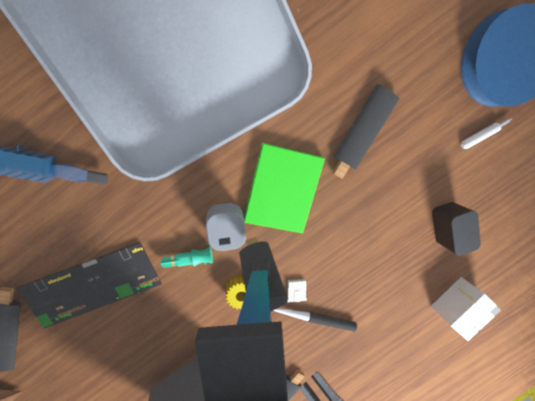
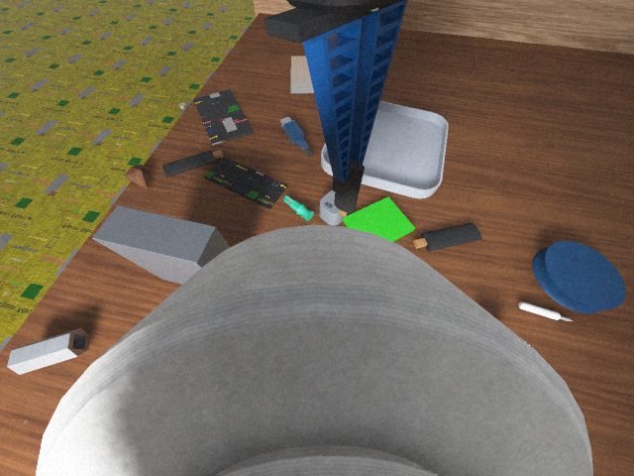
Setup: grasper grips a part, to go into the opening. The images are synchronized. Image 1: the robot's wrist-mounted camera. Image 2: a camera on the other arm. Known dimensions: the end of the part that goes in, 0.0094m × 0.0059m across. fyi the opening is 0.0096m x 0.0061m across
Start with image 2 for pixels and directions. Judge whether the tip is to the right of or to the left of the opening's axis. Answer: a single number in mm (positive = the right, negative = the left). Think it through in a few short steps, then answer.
Tip at x=343, y=213, opening at x=329, y=204
Gap along the axis ≈ 4.6 mm
Pushed straight in, it lands at x=342, y=215
Its miss has a component of 15.2 px to the right
Scale that way ≈ 0.83 px/mm
Offset = 15.2 / 0.83 = 18.3 mm
Answer: 18.3
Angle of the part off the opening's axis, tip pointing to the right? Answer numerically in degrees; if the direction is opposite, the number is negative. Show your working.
Tip at x=343, y=213
50 mm back along its center line: x=347, y=187
If it were straight, that would be at x=348, y=184
The difference has a component of 1.2 px to the left
At about 1.02 px/mm, that's 1.2 / 1.02 = 1.2 mm
Its back end leans asin(1.2 / 50) = 1° that way, so its tip points to the right
Answer: 1
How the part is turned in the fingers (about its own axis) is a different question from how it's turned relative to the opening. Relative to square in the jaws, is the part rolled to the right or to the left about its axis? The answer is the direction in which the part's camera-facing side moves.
right
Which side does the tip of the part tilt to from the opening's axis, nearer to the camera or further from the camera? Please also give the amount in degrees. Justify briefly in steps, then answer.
If it were straight, the part would be seen about 35° from end-on
It's seen about 31° from end-on
Its back end leans 35 - 31 = 4° nearer to the camera, so its tip points further from the camera
Answer: further, 4°
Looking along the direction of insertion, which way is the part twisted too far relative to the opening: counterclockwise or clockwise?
counterclockwise
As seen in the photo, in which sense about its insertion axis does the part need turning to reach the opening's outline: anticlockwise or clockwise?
clockwise
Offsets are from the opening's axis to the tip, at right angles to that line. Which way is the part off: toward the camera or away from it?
Toward the camera, 13.5 mm.
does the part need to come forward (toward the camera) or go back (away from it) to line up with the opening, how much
back, 13.5 mm
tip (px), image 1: x=252, y=241
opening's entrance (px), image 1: x=224, y=241
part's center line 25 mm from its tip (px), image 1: x=255, y=256
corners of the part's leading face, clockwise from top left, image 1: x=245, y=240, x=256, y=236, x=258, y=242, x=248, y=245
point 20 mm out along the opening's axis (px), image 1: x=224, y=251
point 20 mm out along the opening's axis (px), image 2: x=330, y=194
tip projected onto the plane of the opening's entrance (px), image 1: x=251, y=238
